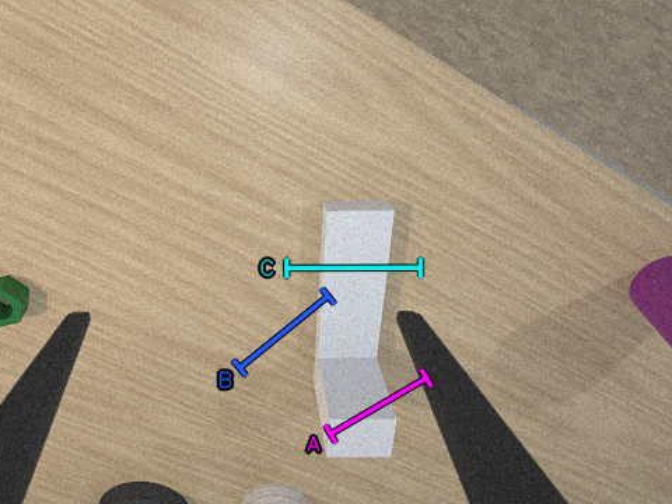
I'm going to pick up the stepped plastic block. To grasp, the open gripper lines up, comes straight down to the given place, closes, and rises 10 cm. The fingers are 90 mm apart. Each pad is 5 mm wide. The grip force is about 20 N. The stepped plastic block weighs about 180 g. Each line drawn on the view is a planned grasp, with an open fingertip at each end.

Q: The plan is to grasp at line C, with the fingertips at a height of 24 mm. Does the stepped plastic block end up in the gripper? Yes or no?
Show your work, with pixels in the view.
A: Open fingertips: [286, 268] and [420, 267]
Way in: clear.
Between the pads: nothing. They close 10 mm short of it.
Answer: No
